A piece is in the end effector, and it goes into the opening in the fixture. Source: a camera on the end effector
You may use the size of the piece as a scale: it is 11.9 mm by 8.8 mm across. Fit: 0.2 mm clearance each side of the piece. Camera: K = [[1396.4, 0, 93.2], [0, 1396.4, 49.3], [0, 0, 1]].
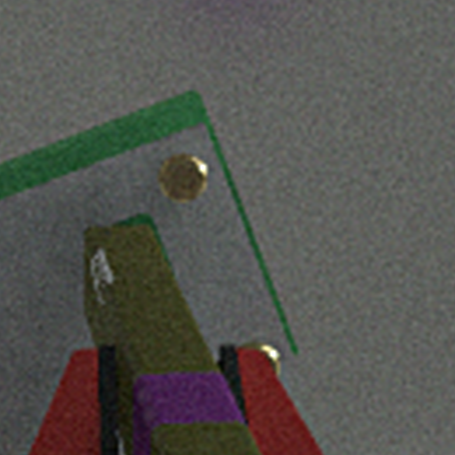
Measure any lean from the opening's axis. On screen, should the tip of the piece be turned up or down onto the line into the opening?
down

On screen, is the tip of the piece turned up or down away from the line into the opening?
up

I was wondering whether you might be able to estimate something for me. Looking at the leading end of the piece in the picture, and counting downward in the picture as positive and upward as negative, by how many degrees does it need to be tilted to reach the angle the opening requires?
+8°

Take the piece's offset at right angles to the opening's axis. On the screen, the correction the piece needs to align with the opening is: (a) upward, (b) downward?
(b) downward

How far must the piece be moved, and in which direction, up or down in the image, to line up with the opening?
1.5 mm down

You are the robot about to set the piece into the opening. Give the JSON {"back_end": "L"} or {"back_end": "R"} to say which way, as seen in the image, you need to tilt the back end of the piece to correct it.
{"back_end": "L"}

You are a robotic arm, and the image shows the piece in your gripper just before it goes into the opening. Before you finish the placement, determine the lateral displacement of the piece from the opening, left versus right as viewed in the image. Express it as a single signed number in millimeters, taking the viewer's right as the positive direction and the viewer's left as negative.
-2.6 mm

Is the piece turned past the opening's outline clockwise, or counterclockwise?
clockwise
